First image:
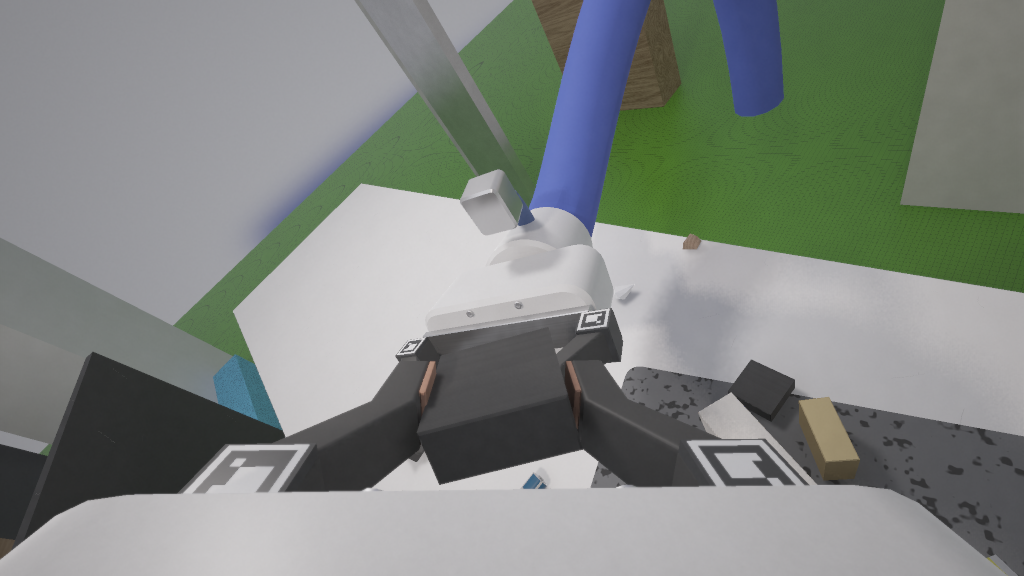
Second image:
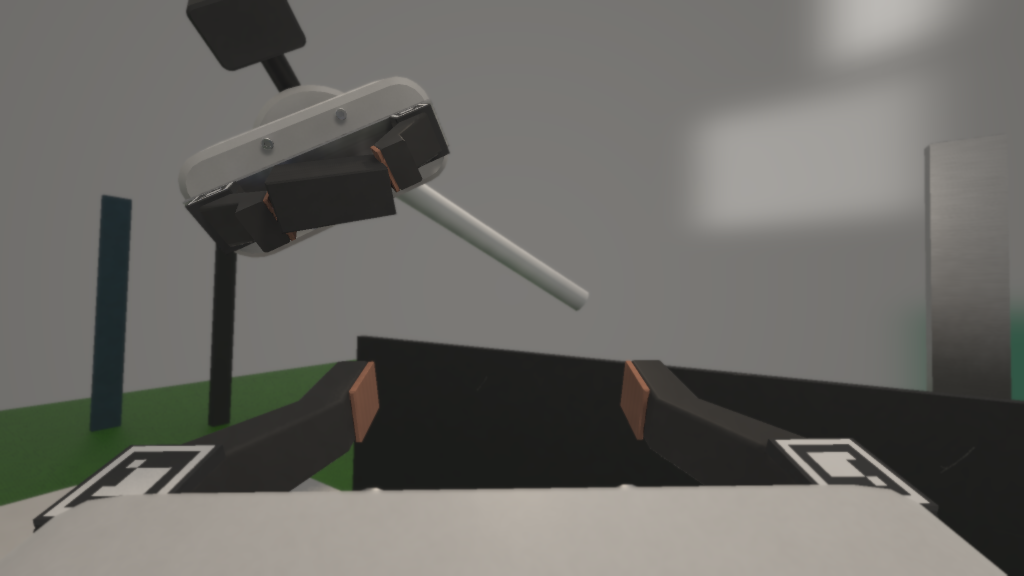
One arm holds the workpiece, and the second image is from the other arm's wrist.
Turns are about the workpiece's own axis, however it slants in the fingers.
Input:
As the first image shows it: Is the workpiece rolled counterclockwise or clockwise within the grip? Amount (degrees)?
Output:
16° counterclockwise
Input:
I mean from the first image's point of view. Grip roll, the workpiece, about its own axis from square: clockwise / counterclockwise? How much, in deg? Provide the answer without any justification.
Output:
16° counterclockwise
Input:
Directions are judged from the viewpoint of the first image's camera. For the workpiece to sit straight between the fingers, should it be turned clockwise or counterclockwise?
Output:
clockwise
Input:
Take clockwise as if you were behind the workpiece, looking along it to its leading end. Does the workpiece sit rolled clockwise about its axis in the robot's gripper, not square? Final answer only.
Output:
no
